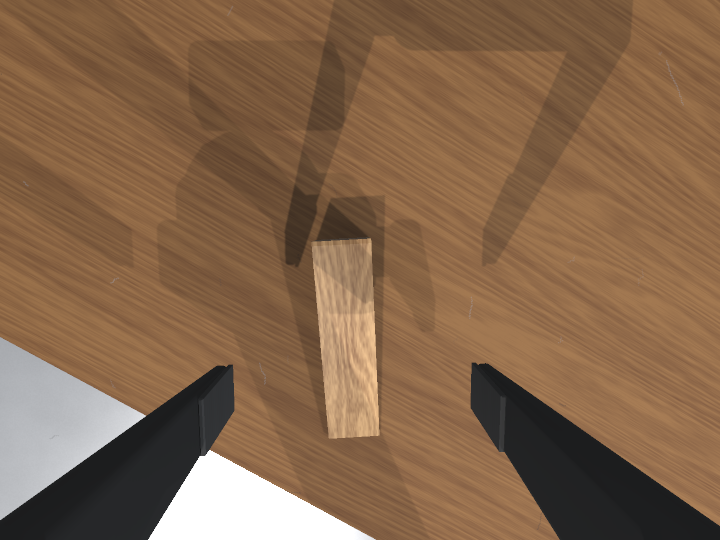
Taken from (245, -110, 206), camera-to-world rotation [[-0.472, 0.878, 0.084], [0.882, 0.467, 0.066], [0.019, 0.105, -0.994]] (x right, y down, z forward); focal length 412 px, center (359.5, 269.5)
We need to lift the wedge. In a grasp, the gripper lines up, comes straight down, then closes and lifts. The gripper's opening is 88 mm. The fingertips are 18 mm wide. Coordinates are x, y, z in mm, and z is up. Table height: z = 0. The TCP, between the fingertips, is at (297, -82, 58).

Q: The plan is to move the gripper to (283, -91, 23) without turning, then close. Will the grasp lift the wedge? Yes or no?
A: No

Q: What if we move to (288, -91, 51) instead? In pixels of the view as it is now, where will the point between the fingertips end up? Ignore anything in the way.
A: (344, 347)

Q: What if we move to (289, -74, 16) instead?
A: (375, 344)
